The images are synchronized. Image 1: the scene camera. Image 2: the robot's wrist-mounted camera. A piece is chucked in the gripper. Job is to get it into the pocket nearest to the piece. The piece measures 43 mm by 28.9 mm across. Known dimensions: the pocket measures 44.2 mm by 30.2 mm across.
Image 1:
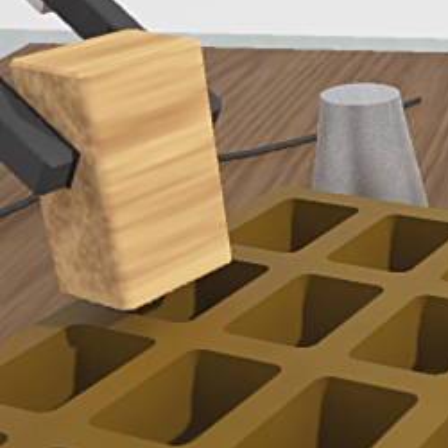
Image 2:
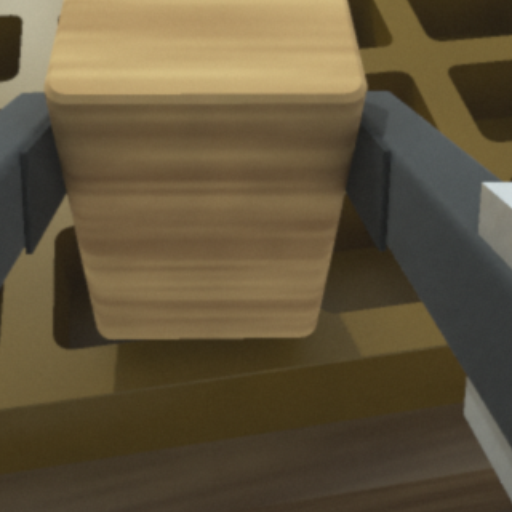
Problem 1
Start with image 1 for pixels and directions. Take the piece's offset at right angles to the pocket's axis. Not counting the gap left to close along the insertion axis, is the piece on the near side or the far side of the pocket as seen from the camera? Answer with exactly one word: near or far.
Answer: near
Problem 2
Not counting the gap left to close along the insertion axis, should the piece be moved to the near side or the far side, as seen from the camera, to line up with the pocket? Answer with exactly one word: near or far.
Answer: far
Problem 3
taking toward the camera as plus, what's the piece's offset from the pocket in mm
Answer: +4 mm
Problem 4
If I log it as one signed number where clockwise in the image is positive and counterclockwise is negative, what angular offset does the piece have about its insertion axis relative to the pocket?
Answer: 8°
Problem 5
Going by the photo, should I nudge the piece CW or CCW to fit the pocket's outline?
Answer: Nudge it 8° CCW.
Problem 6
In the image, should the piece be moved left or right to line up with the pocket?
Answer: Right
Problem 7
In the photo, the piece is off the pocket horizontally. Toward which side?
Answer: The left side
